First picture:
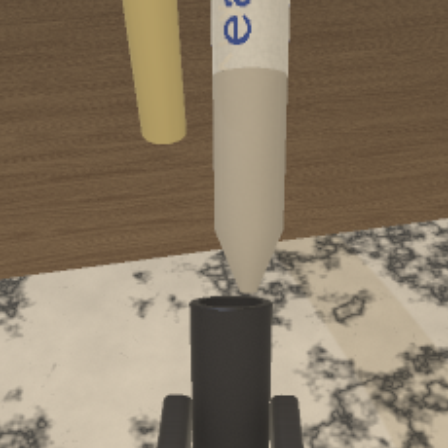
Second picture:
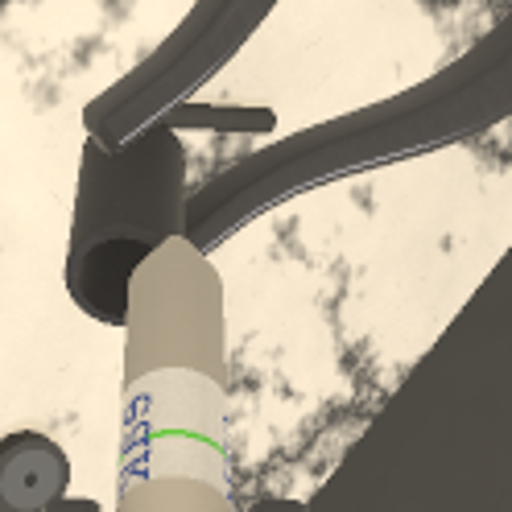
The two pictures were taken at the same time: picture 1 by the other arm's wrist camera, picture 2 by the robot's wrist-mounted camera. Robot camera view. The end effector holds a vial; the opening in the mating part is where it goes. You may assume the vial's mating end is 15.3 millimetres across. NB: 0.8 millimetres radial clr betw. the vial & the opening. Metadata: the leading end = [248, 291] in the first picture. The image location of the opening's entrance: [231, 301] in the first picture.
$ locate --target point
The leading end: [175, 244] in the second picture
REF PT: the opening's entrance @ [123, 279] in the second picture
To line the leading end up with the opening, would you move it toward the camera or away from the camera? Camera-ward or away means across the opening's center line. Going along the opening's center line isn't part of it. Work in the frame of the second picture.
away
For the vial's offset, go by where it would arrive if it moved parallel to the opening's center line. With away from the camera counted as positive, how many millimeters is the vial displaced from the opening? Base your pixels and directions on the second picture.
-10 mm
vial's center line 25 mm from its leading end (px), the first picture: [249, 175]
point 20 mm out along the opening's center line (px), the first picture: [230, 219]
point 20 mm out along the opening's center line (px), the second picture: [118, 347]
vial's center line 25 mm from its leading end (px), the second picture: [175, 332]
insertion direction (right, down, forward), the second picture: [0.03, -0.72, 0.69]
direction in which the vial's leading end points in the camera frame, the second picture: [0.02, -0.72, 0.70]
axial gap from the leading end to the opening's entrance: 4 mm
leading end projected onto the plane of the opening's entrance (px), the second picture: [176, 230]
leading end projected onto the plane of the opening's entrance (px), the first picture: [248, 310]
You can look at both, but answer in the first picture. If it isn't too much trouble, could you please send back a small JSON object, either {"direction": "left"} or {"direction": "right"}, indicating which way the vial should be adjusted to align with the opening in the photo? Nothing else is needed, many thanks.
{"direction": "left"}
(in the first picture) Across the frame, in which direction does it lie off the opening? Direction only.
right
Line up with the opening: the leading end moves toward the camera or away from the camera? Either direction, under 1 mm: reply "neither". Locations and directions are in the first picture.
away
